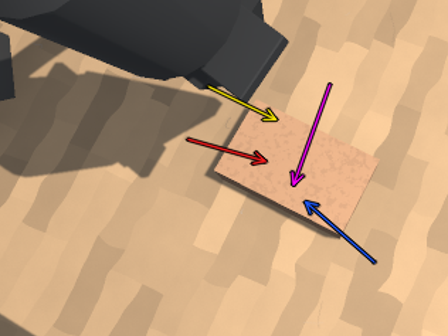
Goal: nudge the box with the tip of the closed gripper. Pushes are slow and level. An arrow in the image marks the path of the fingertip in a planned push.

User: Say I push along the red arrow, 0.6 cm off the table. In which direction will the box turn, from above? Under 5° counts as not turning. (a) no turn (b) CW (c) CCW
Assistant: a
